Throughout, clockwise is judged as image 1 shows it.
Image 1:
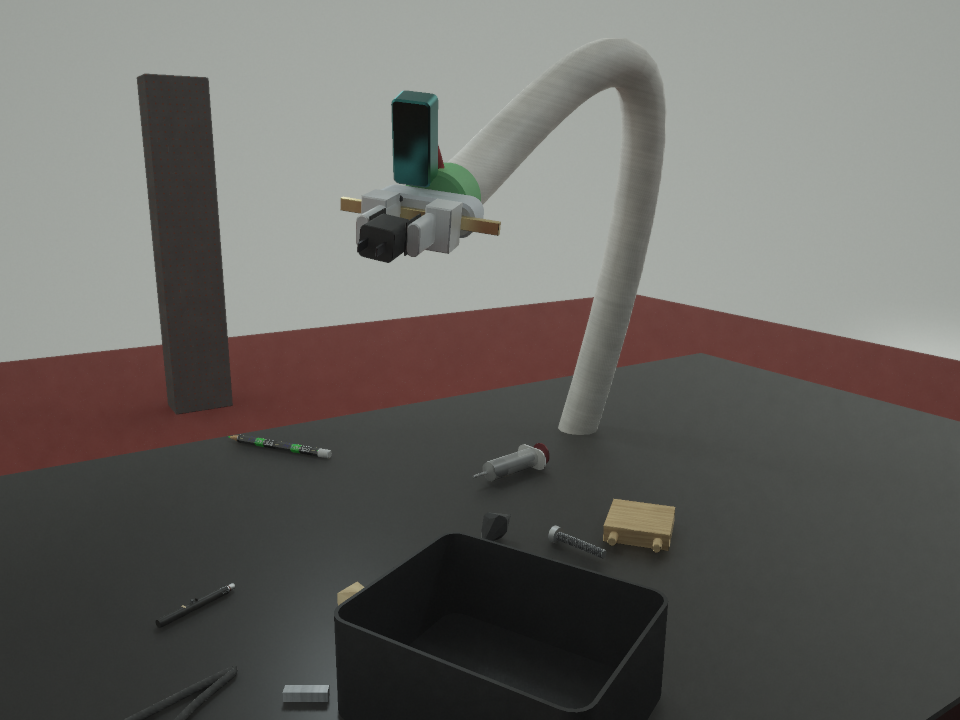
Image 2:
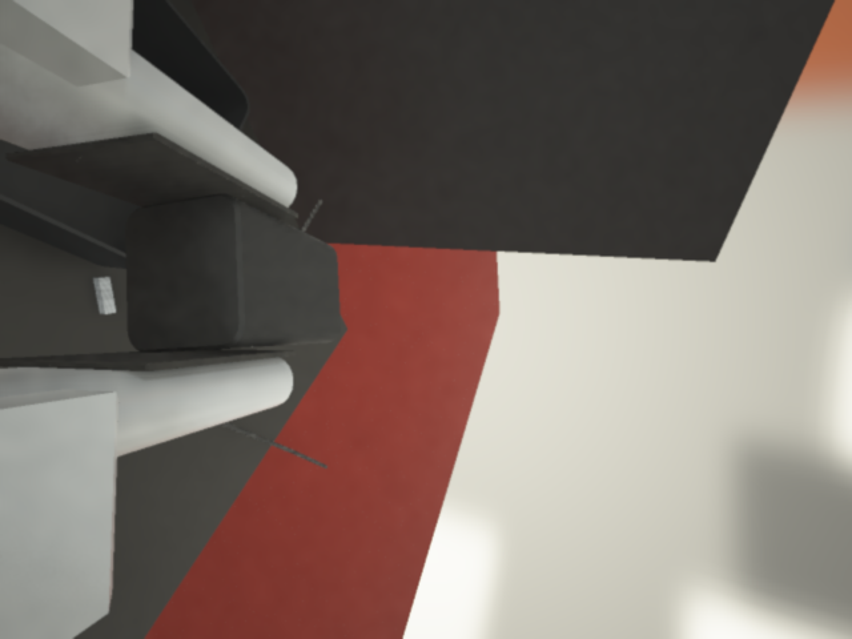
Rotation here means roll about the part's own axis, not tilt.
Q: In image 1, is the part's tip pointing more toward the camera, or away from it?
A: Toward
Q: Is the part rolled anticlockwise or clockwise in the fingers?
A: Clockwise
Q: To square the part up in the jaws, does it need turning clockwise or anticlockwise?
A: Anticlockwise
